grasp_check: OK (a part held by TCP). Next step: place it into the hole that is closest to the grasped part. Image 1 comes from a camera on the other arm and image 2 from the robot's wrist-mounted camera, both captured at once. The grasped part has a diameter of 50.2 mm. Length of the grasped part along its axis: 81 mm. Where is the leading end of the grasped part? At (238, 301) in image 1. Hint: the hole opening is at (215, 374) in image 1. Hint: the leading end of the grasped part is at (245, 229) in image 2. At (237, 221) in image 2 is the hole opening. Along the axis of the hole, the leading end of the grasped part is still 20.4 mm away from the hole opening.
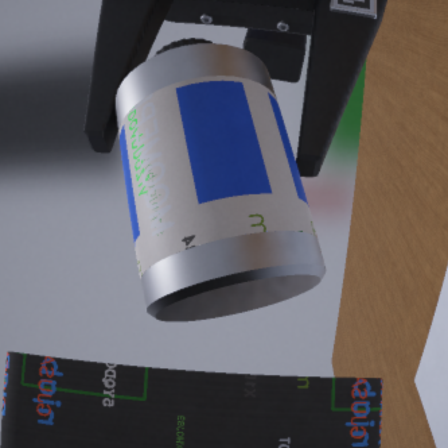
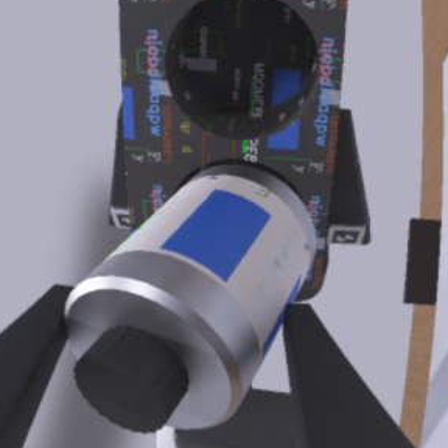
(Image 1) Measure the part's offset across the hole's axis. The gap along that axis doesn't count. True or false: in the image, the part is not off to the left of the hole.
True

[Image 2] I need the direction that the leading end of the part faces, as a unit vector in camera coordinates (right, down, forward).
[0.38, -0.31, 0.87]

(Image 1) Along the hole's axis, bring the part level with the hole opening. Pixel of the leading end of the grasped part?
(234, 376)

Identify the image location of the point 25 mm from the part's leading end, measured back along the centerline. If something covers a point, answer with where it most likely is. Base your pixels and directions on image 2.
(216, 269)

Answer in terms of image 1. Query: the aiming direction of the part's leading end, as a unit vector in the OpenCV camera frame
[0.23, 0.94, -0.26]

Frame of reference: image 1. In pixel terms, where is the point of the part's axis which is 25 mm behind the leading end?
(219, 216)

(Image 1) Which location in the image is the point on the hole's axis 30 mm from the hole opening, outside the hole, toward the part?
(222, 256)

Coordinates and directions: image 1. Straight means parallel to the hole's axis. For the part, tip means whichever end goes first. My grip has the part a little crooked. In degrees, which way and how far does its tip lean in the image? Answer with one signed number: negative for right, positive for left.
-16°

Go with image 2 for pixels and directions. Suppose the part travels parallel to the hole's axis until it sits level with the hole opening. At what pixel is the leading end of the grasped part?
(250, 200)

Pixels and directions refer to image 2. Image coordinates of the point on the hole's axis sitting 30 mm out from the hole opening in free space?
(228, 268)

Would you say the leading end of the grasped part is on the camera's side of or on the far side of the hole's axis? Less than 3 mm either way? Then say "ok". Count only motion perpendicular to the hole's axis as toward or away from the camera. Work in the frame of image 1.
far side

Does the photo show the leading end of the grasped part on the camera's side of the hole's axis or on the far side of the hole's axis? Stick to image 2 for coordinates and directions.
camera's side
